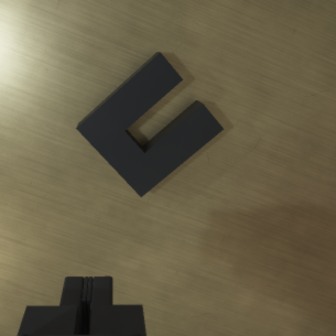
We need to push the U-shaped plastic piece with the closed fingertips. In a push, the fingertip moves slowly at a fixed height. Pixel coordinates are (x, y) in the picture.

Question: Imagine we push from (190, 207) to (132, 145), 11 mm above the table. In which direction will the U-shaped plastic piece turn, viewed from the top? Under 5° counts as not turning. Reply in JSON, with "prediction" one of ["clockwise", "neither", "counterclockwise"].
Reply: {"prediction": "clockwise"}
